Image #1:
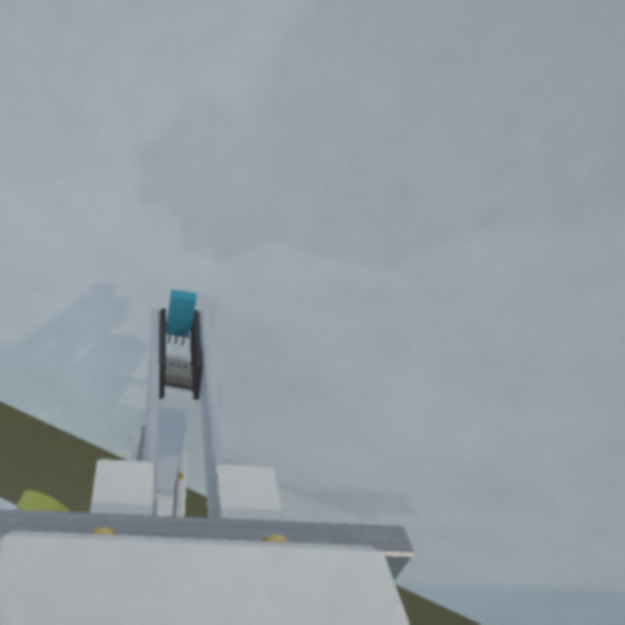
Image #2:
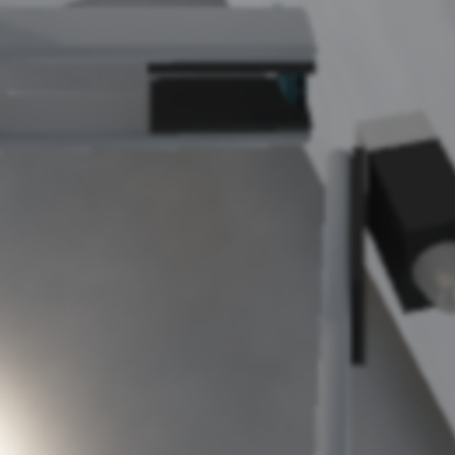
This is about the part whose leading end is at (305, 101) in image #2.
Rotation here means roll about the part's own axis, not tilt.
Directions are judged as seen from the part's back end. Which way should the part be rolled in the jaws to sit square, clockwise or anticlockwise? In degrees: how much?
Anticlockwise, 6°
